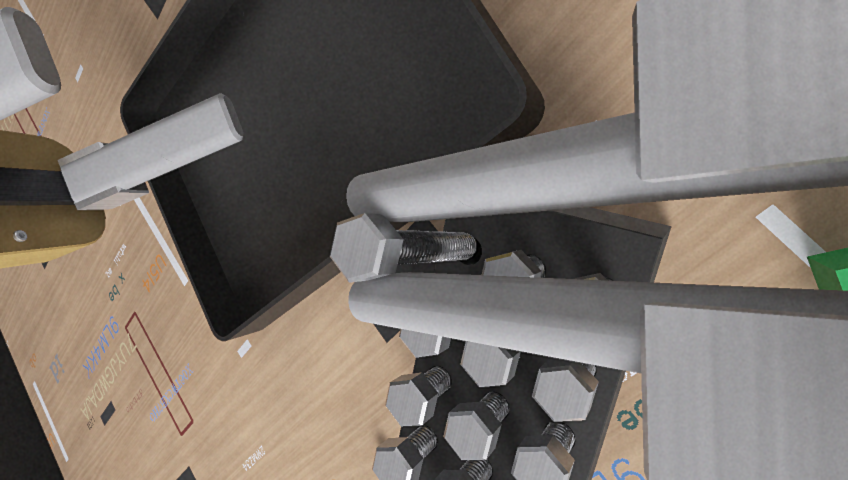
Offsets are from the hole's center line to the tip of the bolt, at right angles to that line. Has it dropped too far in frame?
No
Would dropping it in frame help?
Yes
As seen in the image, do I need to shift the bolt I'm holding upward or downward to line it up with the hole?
downward
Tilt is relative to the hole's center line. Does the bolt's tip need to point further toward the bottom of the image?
No
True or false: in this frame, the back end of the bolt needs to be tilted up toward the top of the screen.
False
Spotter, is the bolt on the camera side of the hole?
No
